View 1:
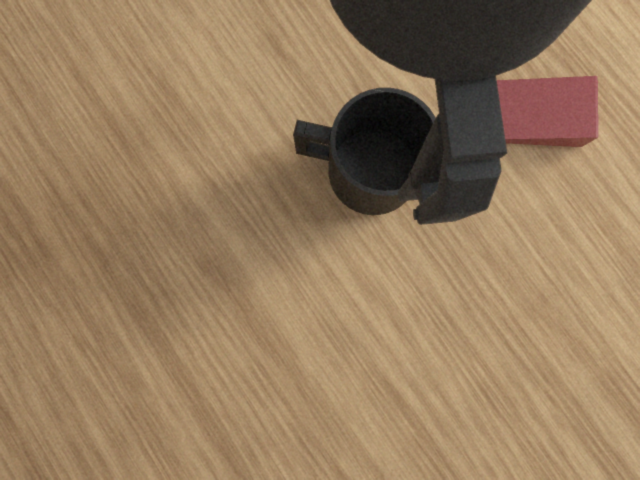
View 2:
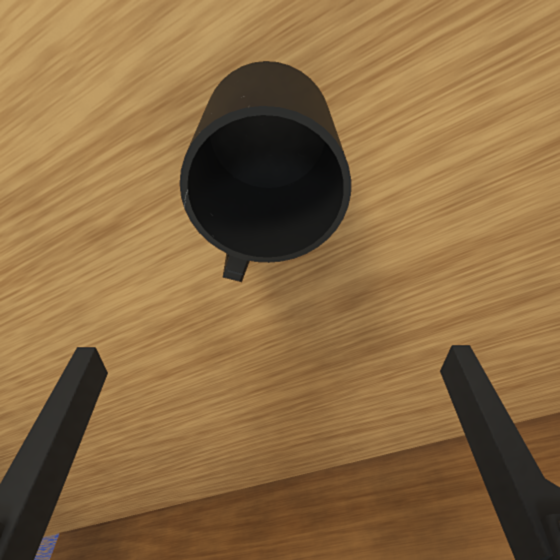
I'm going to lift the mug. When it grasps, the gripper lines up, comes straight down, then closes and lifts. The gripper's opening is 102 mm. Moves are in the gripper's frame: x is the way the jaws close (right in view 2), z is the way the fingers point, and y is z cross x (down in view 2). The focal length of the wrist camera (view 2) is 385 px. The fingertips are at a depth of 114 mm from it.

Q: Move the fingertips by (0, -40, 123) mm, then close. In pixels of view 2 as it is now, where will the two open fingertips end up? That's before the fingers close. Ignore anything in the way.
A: (164, 95) and (381, 96)

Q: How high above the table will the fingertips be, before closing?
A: 49 mm

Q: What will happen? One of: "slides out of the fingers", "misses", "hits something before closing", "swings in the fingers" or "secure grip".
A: slides out of the fingers

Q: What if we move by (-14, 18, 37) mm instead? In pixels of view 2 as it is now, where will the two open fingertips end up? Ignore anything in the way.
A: (111, 313) and (367, 312)

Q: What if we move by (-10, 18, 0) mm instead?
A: (87, 395) and (398, 393)

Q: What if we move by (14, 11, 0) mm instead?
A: (157, 382) and (478, 380)
